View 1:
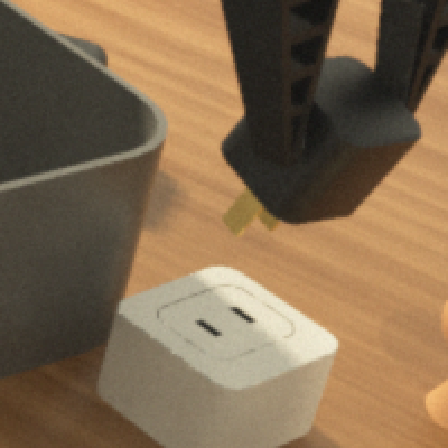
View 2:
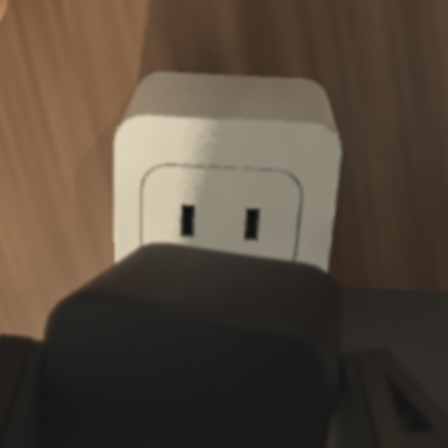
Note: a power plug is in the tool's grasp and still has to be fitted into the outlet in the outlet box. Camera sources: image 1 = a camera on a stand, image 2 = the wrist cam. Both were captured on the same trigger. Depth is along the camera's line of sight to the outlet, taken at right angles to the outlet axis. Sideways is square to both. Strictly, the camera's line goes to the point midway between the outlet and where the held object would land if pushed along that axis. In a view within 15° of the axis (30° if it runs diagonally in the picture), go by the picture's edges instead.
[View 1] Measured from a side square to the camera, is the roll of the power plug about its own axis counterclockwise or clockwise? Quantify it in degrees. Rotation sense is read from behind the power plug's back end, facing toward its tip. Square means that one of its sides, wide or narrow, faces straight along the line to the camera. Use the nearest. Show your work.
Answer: Across its tip, its midline runs from [239, 216] to [254, 234]
Square to the camera, that would run from [236, 217] to [257, 233]
So it's rolled about 25° clockwise
Answer: clockwise, 25°

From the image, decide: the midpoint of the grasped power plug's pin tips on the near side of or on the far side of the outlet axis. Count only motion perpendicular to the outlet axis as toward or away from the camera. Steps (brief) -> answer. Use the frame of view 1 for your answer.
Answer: View 1: tip at [246, 225], outlet at [225, 321]
View 2: tip at [240, 311], outlet at [219, 223]
Let g be the gap along the axis, d the offset away from view 1's camera, and s the offset to the right in view 1
s ≈ -1.7 mm
In view 1 it looks 24.1 mm out along the axis: 0.84 g + 0.54 d = 24.1
In view 2 it looks 4.7 mm across the axis (right is positive): -0.81 d - 0.59 s = 4.7
Solving: g = 31.6 mm, d = -4.6 mm
Answer: near side

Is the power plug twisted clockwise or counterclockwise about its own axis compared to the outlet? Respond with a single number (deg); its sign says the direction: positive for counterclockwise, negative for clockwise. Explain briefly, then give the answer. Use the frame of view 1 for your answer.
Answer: Across its tip, its midline runs from [239, 216] to [254, 234]
Matched to the outlet, that would run from [238, 216] to [254, 234]
So it's rolled about 2° clockwise
Answer: -2

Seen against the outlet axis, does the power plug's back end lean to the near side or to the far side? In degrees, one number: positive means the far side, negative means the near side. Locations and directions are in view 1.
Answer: -3
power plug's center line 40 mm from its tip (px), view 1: [344, 110]
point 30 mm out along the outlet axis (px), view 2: [211, 310]
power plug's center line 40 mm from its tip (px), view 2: [183, 413]
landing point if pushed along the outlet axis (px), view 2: [243, 219]
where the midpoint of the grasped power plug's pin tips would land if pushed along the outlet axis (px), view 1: [216, 328]

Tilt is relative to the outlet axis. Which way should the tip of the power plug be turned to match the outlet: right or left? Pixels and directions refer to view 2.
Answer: Left
